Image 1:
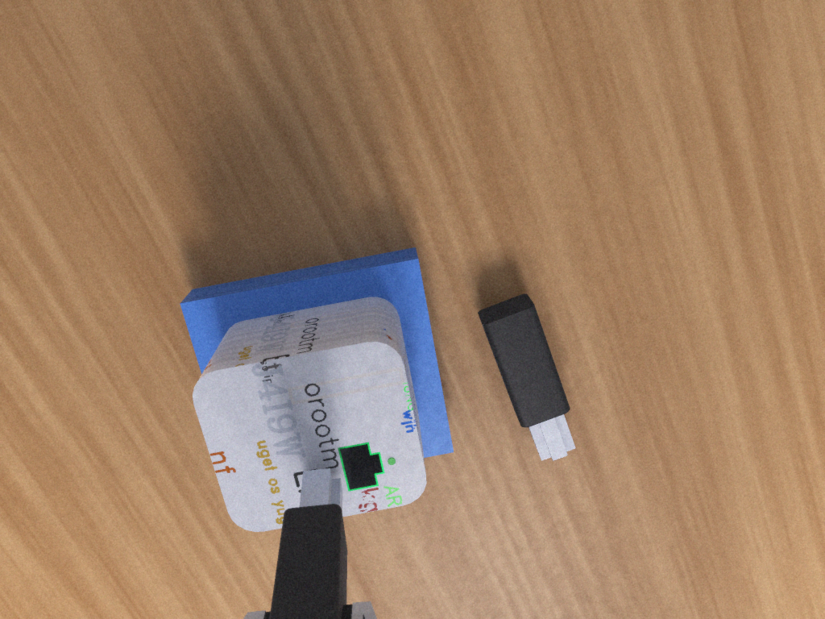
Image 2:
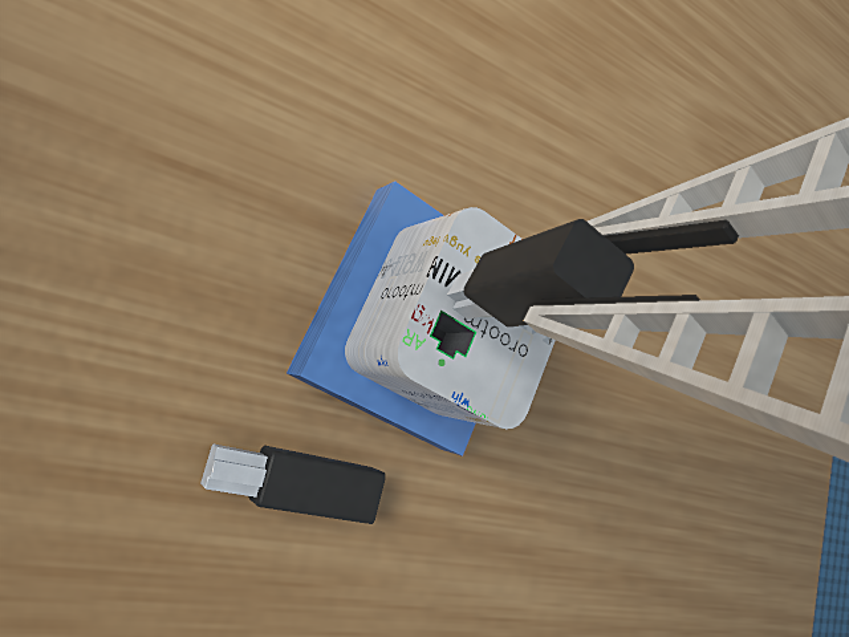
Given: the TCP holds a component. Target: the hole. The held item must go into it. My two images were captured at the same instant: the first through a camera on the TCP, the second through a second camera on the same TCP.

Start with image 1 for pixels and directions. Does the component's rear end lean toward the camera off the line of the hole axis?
No

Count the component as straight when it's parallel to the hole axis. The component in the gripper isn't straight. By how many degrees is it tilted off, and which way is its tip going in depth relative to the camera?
7°, tip toward the camera

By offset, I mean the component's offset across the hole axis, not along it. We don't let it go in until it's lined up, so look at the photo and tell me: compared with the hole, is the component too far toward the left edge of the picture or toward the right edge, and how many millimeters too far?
Toward the left edge, 9.2 mm

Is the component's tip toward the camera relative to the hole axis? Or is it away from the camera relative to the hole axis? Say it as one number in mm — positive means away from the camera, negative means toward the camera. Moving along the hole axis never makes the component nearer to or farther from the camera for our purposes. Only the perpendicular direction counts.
4.7

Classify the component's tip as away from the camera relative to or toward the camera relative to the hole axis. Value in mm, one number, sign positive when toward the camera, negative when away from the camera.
-4.7

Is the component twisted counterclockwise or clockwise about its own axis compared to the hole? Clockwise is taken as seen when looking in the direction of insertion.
Clockwise

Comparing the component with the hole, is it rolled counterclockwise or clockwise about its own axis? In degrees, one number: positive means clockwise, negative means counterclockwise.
6
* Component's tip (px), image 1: (319, 487)
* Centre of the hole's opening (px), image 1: (358, 467)
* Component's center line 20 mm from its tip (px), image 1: (315, 547)
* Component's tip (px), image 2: (468, 297)
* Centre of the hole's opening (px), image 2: (453, 334)
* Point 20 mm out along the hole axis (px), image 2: (497, 333)
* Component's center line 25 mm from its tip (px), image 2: (518, 285)
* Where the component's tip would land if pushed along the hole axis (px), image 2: (462, 297)
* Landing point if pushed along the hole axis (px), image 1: (320, 480)

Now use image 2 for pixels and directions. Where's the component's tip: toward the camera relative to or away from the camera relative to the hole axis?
Away
